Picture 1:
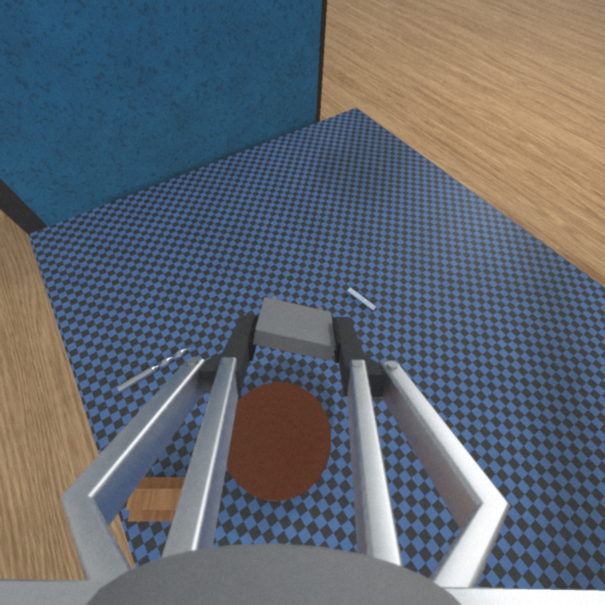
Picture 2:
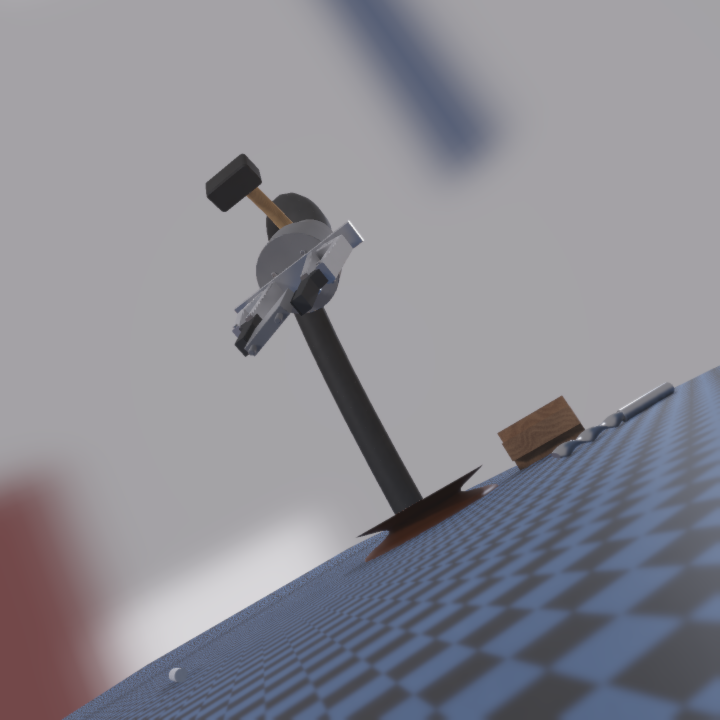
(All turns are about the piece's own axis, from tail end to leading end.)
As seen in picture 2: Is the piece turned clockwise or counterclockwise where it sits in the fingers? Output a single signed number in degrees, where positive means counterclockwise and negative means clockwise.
13
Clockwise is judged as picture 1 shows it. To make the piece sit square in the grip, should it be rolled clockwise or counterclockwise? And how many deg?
Counterclockwise, 13 deg
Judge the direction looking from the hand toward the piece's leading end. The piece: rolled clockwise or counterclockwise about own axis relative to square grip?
Clockwise
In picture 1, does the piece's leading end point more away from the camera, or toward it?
Away
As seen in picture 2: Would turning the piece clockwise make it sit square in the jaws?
Yes
